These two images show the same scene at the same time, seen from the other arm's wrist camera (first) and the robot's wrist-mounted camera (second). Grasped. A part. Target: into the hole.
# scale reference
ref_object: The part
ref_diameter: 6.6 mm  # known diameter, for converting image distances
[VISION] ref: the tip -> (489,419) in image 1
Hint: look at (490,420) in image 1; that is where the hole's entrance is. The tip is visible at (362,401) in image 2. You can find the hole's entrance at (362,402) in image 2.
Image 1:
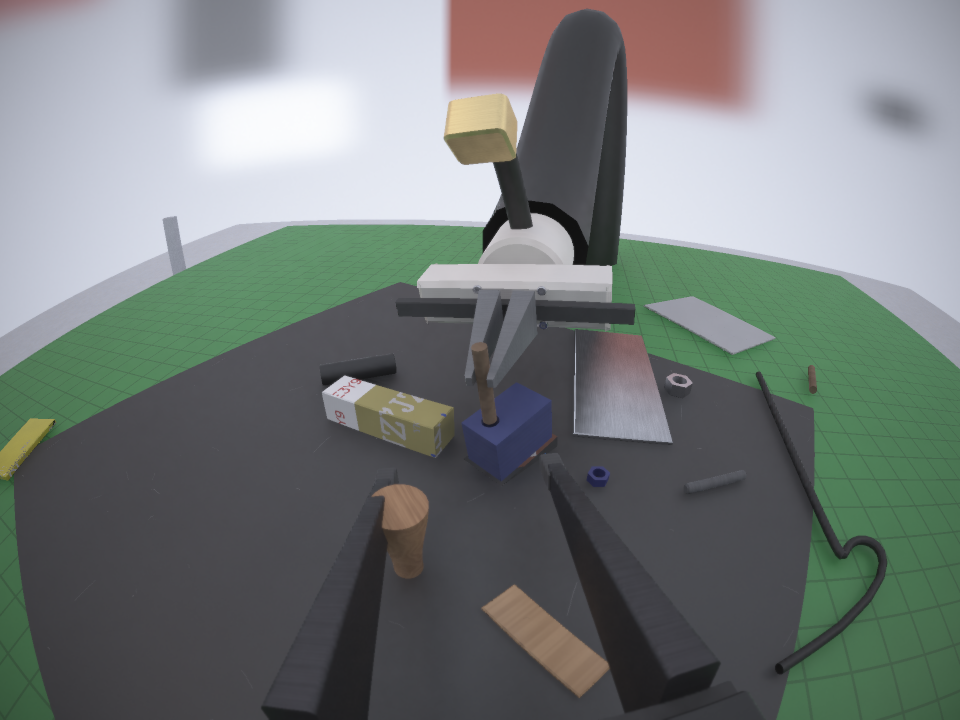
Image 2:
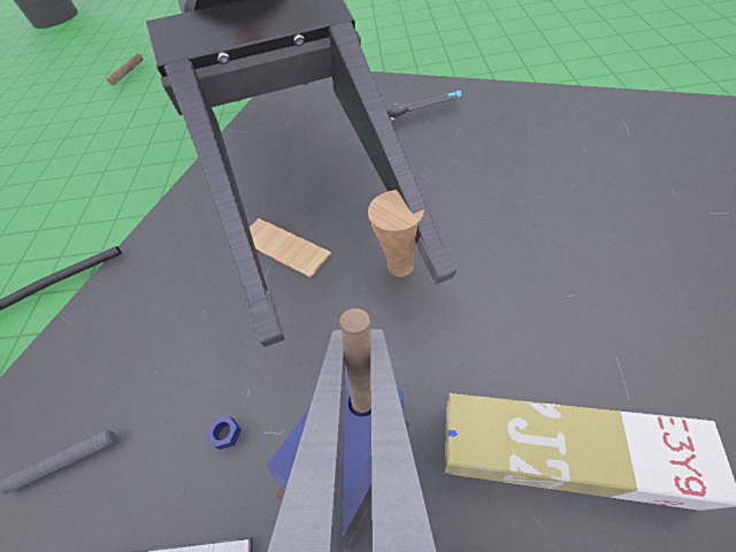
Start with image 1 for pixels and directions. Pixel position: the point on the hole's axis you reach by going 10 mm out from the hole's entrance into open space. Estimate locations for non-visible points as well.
(487,404)

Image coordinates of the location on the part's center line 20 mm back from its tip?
(484,385)

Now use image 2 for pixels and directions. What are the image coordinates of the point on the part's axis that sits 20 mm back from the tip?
(359,367)

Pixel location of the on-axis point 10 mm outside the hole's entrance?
(360,386)

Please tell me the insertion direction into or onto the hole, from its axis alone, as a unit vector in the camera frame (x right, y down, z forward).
[0.03, 0.69, 0.72]

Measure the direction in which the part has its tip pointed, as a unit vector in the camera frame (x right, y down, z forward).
[0.03, 0.69, 0.72]

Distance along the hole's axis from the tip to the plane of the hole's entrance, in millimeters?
0.8 mm

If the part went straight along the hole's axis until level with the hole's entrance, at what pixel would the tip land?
(362,403)

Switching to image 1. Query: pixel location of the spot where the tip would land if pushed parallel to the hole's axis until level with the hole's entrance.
(490,420)

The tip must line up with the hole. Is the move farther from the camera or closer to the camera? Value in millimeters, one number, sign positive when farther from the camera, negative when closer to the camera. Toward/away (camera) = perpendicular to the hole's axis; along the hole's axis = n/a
-0.2

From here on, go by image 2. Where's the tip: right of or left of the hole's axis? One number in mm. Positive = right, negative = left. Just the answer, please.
+0.1
